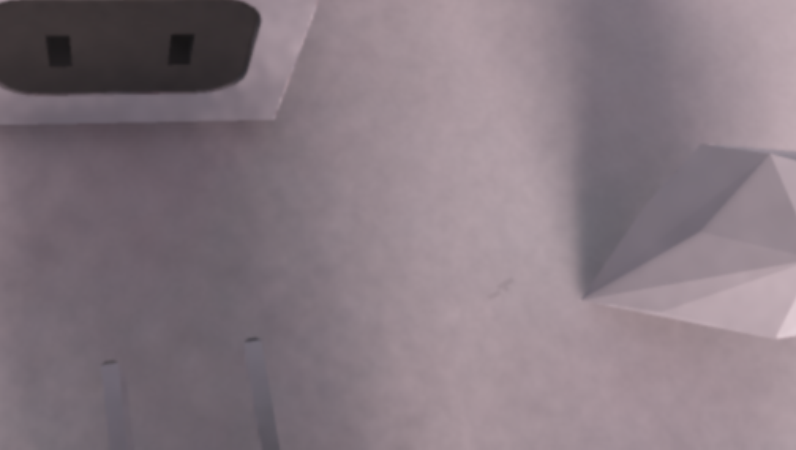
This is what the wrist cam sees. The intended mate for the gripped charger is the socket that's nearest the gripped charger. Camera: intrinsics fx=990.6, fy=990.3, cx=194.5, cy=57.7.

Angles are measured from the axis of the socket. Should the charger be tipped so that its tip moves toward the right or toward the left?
Its tip should move toward the right.
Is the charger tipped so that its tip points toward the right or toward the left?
Its tip points toward the left.
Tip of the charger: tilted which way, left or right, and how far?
5° to the left
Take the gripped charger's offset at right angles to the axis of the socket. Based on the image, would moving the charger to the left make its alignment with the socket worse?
No
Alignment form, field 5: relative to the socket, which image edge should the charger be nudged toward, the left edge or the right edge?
Left edge
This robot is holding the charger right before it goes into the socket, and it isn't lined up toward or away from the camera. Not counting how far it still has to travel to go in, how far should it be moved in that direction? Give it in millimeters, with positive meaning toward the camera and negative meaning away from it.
-0.7 mm
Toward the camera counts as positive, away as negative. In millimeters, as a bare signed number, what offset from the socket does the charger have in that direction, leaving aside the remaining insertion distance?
0.7
